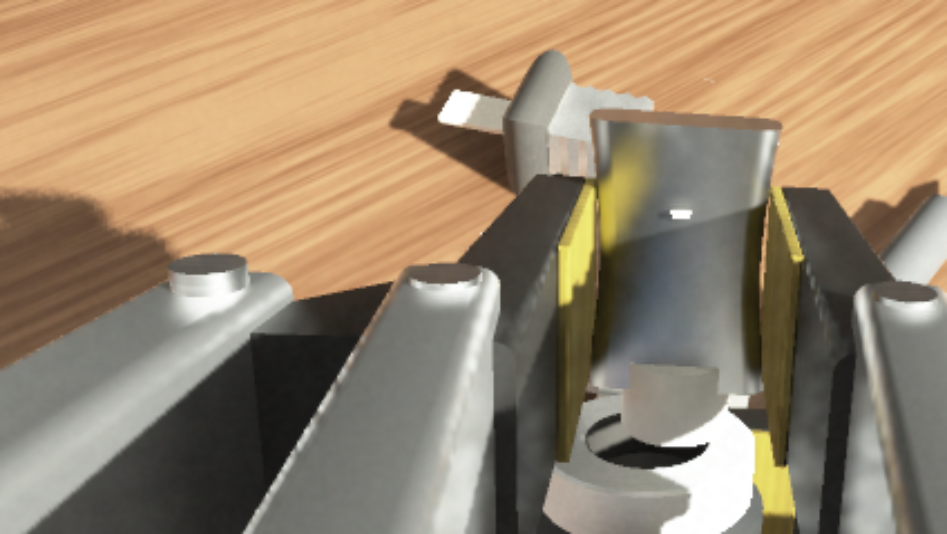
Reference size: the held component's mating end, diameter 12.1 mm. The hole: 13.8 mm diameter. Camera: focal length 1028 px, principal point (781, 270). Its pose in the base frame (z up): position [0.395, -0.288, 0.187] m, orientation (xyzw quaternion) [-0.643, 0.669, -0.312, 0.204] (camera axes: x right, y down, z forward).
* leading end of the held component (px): (674, 423)
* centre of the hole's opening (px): (648, 437)
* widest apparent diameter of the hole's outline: 118 px
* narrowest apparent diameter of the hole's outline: 55 px
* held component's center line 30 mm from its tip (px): (684, 166)
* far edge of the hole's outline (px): (649, 411)
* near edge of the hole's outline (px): (646, 467)
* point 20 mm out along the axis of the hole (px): (653, 276)

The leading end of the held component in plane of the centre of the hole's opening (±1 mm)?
no
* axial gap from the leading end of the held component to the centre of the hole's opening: 3.3 mm
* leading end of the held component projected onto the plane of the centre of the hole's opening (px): (673, 448)

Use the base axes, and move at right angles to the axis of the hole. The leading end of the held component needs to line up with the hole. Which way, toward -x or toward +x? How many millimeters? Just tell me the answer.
+x, 2.4 mm

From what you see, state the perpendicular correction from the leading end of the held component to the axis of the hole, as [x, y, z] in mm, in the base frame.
[2.4, 2.8, -1.3]

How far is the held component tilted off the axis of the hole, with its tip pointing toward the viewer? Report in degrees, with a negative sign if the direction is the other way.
0

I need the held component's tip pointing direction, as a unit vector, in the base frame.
[-0.48, 0.00, -0.88]

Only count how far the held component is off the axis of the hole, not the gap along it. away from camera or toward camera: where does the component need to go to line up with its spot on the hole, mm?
away from camera, 2.6 mm

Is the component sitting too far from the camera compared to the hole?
No
